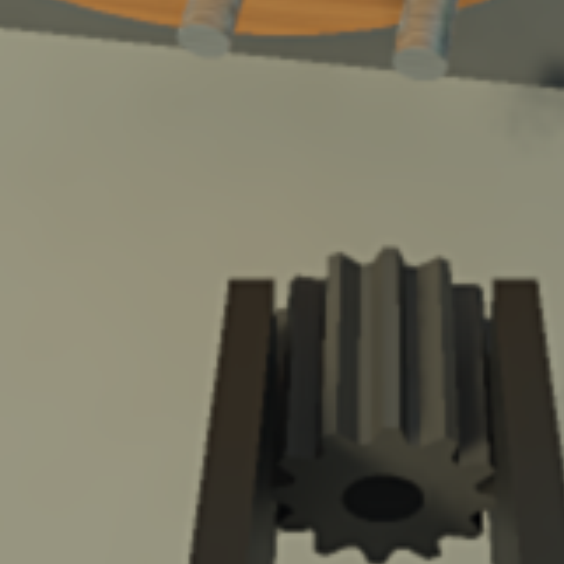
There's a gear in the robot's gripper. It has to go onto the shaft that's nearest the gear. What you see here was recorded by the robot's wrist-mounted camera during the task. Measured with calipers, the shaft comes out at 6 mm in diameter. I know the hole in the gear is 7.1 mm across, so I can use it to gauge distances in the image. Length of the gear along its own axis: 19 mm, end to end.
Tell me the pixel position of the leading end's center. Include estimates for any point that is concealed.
(383, 318)
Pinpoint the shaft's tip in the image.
(420, 64)
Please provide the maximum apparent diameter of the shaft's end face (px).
55 px
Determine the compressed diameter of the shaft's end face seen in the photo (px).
32 px
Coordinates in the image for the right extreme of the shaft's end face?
(447, 69)
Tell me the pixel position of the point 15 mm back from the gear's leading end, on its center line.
(383, 457)
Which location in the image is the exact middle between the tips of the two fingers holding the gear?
(383, 380)
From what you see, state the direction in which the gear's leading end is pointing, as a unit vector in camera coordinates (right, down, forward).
[0.00, -0.59, 0.81]
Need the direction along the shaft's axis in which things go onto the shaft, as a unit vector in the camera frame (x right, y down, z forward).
[0.16, -0.73, 0.67]
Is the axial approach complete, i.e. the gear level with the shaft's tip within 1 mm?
No
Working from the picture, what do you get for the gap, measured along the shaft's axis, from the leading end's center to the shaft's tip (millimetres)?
29.3 mm
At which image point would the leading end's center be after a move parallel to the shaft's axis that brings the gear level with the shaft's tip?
(425, 70)
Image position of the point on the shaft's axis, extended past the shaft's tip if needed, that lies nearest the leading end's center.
(376, 312)
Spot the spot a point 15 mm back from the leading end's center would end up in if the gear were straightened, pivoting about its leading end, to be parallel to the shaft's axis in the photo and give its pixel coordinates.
(357, 472)
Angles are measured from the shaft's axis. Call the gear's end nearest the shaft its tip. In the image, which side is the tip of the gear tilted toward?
Left
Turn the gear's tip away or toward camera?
toward
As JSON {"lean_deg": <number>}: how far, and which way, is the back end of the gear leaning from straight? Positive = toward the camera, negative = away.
{"lean_deg": 12}
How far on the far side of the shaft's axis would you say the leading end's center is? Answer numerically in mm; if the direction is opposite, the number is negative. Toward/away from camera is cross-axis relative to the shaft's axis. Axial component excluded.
+0.9
